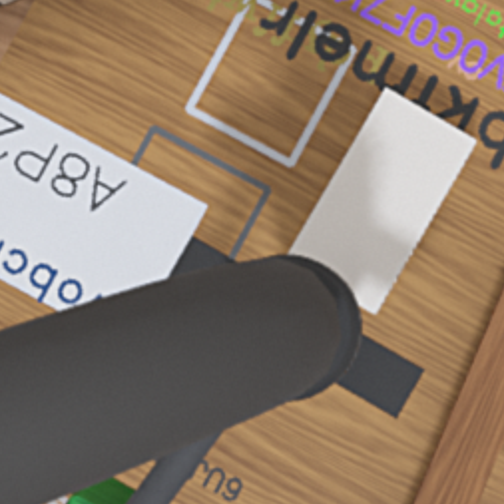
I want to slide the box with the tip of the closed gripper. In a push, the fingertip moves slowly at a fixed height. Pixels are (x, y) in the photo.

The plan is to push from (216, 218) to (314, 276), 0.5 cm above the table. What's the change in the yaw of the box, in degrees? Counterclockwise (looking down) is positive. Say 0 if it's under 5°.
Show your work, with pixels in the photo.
In the photo, it goes mostly right.
The center of mass is at (381, 203).
The push's line passes below the center of mass.
Pushing right, below the center of mass, turns it counterclockwise.
Answer: 24
